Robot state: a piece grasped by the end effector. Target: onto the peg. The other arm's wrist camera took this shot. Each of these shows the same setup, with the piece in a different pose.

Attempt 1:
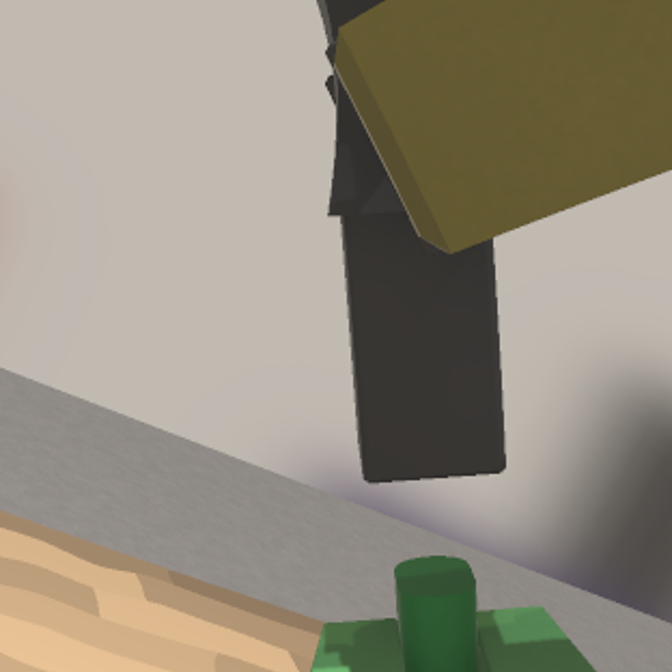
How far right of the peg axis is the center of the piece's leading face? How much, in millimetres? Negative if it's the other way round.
0
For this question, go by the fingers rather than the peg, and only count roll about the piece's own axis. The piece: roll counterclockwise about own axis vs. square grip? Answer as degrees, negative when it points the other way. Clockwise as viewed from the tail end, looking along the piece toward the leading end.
0
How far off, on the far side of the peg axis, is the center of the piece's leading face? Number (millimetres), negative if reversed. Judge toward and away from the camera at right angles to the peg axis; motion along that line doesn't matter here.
0
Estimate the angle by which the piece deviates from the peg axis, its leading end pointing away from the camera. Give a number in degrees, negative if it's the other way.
0
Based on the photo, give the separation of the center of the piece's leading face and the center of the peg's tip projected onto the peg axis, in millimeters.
10 mm

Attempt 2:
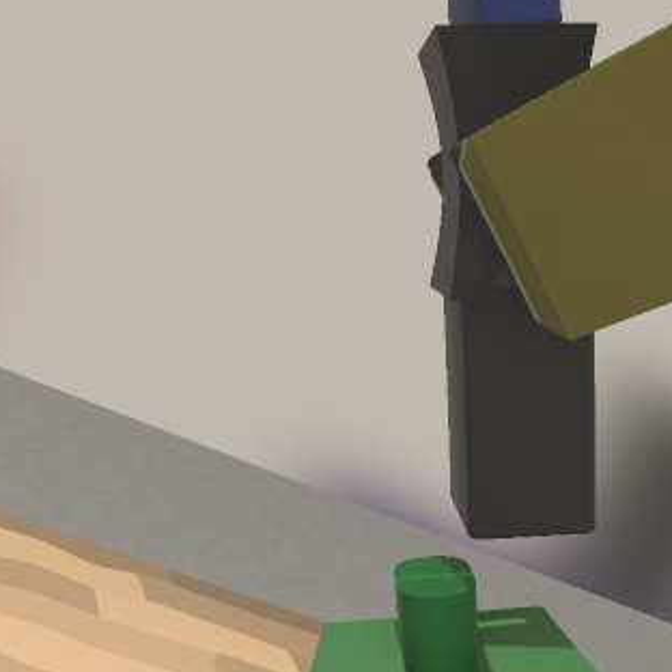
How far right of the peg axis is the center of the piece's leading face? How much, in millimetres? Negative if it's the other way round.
7
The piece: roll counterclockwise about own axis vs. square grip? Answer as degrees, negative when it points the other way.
0
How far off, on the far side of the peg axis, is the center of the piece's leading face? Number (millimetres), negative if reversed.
8
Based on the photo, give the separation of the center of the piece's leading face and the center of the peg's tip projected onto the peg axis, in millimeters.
3 mm

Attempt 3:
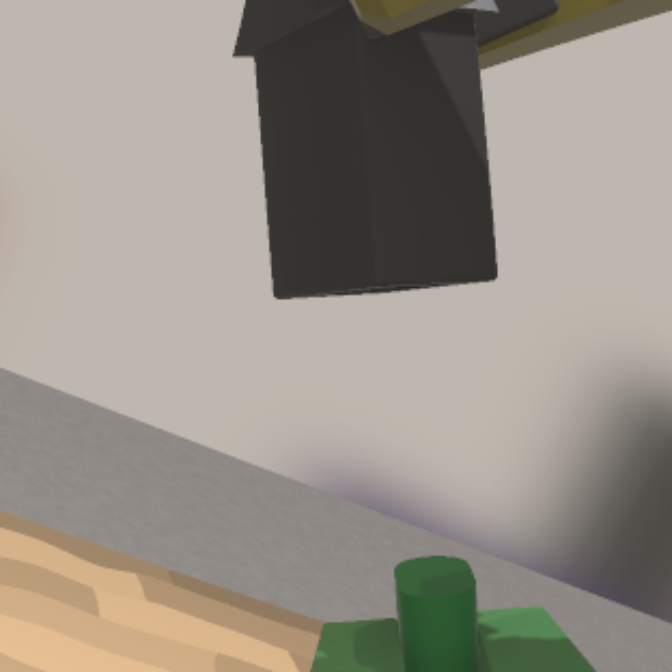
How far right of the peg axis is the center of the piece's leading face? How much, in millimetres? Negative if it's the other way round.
-3
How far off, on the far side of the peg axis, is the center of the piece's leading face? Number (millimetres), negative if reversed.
-4
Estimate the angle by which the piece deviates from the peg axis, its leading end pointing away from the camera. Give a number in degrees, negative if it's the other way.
-6
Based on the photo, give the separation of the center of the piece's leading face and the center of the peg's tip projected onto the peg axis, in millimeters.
23 mm

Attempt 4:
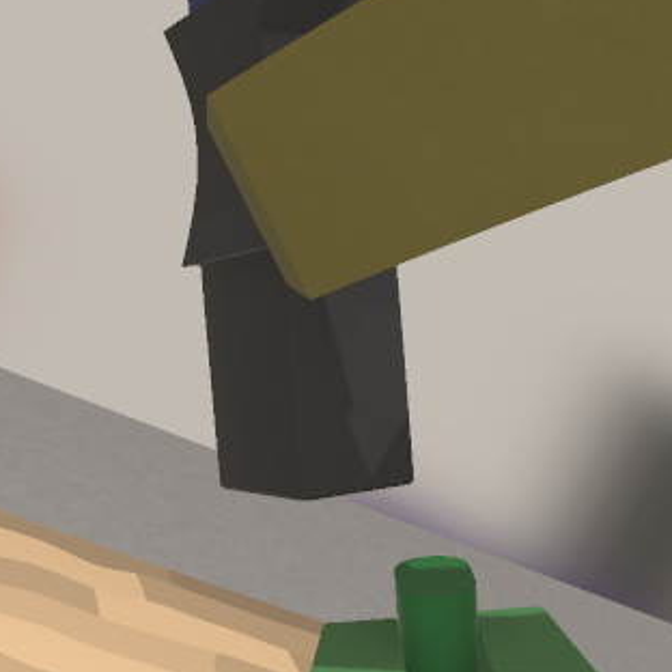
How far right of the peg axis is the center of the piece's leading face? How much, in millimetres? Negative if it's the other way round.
-9
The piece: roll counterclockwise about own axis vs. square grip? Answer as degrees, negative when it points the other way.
31
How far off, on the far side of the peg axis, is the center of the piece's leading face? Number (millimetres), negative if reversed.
5
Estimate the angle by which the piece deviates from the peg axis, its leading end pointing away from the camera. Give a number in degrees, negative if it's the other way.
-6
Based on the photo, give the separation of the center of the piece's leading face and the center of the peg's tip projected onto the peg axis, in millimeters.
7 mm

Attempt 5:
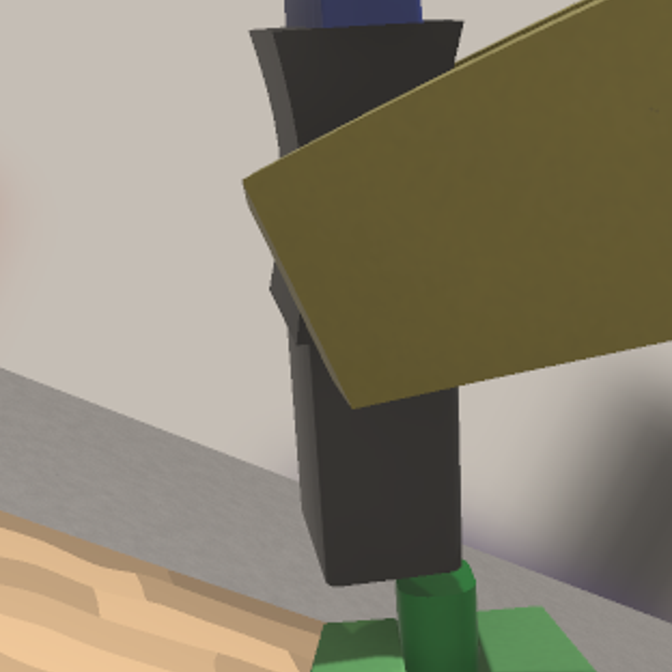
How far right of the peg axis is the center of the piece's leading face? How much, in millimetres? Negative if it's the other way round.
-4
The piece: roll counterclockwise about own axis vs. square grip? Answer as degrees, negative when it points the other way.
19
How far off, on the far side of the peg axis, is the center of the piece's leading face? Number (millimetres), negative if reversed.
1
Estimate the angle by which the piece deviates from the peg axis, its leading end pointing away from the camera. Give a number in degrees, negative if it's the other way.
10
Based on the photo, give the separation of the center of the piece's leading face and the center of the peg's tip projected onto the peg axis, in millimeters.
3 mm

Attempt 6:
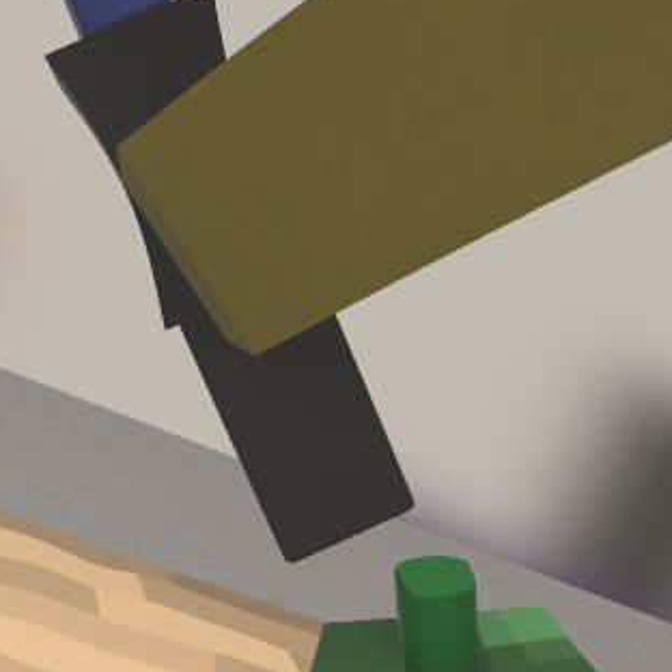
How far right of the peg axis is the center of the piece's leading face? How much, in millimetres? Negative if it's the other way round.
-7
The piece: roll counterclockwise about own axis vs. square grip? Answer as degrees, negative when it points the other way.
5
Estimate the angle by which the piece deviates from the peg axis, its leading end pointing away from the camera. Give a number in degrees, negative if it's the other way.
2
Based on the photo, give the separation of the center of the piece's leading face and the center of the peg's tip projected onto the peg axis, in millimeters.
6 mm

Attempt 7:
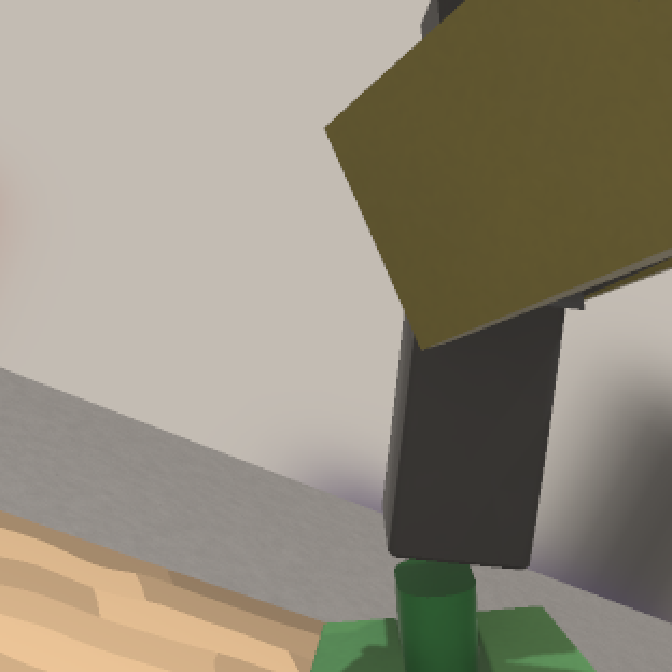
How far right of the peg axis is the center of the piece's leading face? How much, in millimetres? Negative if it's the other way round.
1
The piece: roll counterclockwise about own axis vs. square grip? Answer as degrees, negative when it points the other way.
30
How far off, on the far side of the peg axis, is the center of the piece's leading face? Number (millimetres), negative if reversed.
-1
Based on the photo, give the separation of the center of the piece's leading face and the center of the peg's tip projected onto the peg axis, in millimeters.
4 mm

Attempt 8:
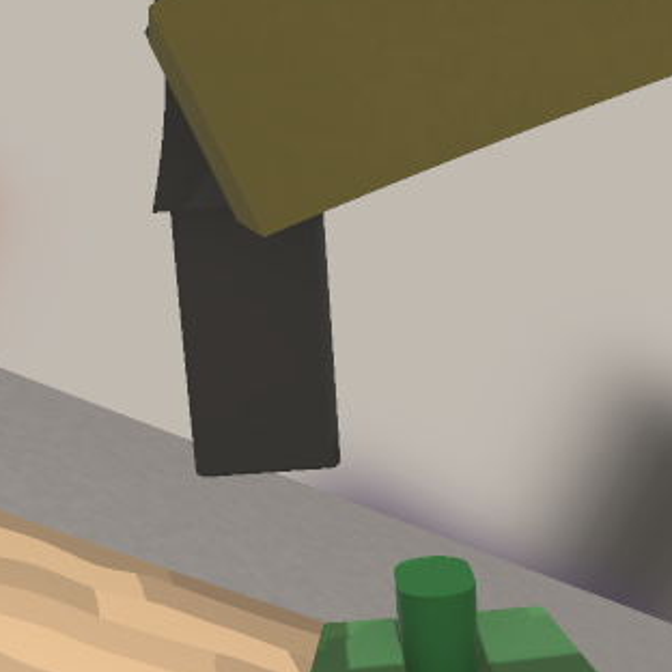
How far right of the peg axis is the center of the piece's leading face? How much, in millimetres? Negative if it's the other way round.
-12
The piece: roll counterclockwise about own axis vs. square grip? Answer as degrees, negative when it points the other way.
0
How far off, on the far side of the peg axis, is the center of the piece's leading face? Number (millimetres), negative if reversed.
-1
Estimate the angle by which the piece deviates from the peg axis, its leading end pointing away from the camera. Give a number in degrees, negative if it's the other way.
5
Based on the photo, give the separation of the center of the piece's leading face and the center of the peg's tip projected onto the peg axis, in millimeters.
12 mm
